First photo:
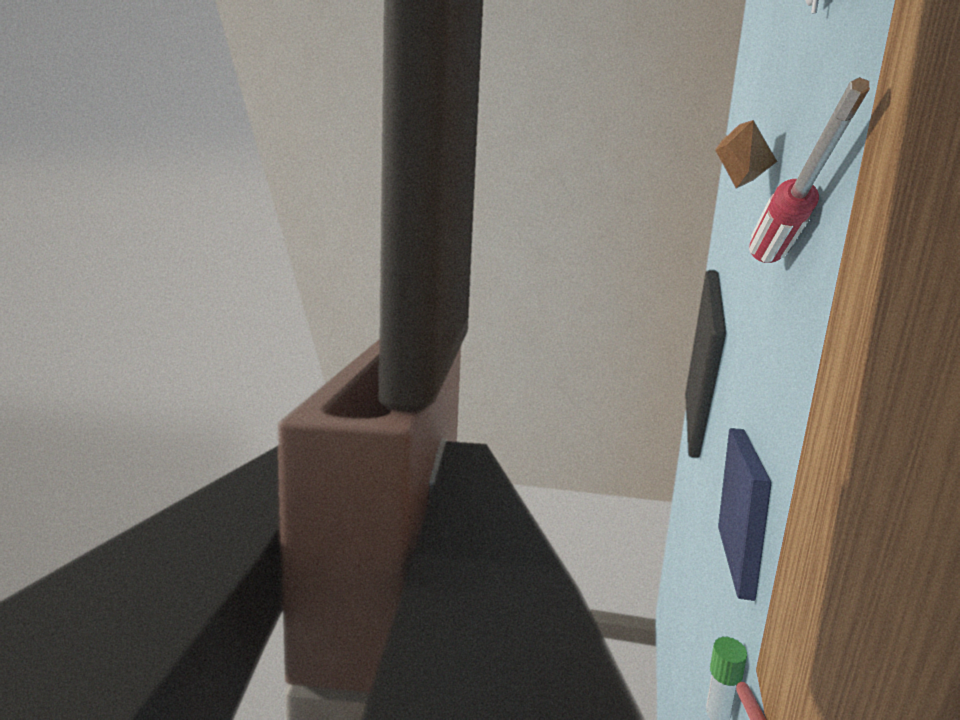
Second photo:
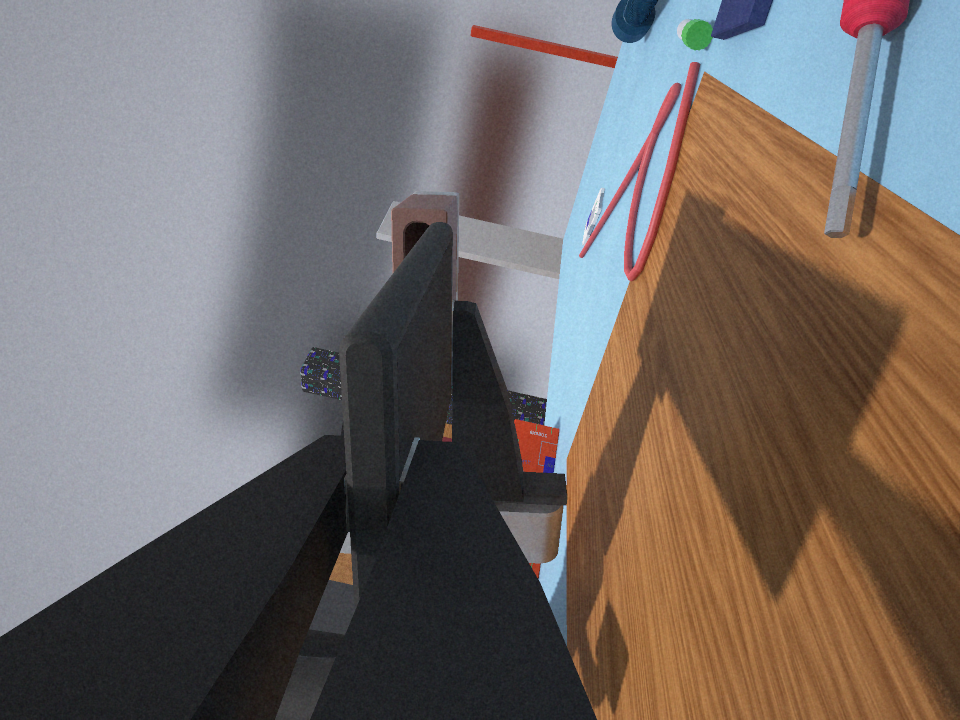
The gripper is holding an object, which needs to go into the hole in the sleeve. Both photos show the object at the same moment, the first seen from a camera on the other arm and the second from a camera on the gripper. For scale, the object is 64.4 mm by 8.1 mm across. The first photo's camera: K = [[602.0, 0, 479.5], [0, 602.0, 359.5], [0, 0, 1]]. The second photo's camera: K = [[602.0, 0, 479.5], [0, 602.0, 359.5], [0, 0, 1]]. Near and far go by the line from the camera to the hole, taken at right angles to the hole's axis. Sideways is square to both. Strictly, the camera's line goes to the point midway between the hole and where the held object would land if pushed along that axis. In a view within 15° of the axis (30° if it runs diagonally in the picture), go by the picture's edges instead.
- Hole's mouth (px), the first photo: [397, 363]
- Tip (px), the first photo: [434, 363]
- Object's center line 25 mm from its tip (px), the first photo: [438, 230]
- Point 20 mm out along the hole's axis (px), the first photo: [399, 257]
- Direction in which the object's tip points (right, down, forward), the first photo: [-0.05, 0.97, 0.23]
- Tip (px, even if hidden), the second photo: [440, 318]
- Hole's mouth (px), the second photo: [419, 320]
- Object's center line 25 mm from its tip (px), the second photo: [431, 343]
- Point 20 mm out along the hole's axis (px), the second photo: [411, 340]
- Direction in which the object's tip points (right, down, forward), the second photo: [0.04, -0.36, 0.93]
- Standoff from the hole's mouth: 0.2 mm
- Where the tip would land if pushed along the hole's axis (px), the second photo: [440, 318]
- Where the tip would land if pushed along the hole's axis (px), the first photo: [434, 364]
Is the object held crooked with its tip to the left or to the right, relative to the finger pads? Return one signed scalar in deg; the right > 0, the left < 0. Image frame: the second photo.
-1
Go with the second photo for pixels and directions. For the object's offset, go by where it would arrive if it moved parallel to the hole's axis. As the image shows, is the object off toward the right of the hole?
Yes
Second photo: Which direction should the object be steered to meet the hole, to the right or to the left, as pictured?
It should be steered to the left.
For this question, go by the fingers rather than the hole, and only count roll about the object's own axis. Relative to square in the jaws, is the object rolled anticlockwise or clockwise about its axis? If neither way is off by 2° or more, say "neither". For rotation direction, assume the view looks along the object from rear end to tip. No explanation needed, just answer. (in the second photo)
neither
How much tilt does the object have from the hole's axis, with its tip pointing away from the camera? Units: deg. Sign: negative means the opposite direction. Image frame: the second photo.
0
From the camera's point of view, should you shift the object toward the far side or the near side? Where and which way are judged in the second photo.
The far side
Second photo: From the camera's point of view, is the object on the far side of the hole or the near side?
The near side
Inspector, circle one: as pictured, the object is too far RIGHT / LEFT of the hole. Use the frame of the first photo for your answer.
Right
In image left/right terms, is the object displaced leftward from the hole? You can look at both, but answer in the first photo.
No
